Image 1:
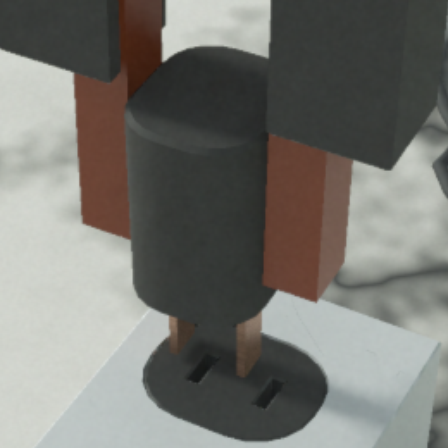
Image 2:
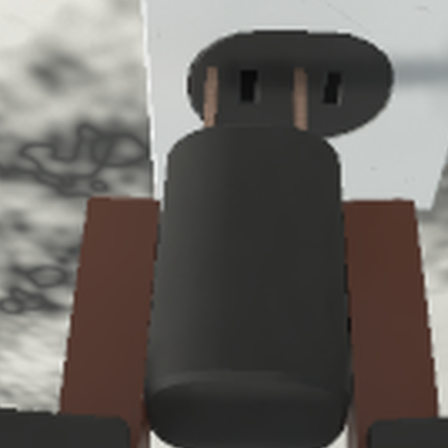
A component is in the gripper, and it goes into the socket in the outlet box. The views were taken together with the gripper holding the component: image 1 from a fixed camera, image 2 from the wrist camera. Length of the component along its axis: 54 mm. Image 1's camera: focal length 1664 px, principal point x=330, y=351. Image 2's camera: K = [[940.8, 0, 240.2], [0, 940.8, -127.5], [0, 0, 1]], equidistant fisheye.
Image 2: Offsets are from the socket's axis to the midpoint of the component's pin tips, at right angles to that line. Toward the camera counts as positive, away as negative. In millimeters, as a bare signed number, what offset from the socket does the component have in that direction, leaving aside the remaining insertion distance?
3.1

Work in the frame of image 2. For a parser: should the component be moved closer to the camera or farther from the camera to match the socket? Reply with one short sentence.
It should be moved farther from the camera.

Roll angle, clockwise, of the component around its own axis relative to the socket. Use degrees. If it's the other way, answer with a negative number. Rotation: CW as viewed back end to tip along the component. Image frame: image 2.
-1

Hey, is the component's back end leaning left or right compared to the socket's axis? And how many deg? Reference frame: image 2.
1 degree left

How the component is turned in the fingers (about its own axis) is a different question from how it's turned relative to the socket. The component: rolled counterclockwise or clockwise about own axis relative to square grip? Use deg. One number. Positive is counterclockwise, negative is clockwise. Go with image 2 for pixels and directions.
0

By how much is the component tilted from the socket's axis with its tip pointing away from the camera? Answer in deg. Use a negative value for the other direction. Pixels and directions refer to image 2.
0

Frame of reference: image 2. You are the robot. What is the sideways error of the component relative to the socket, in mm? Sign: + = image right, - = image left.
-5.2 mm
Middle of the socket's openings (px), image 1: x=235, y=379
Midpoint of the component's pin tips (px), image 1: x=215, y=355
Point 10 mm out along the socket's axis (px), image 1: x=236, y=336
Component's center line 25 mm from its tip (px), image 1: x=214, y=242
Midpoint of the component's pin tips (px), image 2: x=256, y=81
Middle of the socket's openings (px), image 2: x=290, y=89
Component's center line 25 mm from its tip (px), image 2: x=252, y=221
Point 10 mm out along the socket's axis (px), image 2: x=292, y=140
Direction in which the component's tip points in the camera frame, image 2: [0.03, -0.58, 0.82]
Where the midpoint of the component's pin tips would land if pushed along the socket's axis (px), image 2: x=256, y=76
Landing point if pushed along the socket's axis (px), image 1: x=215, y=359
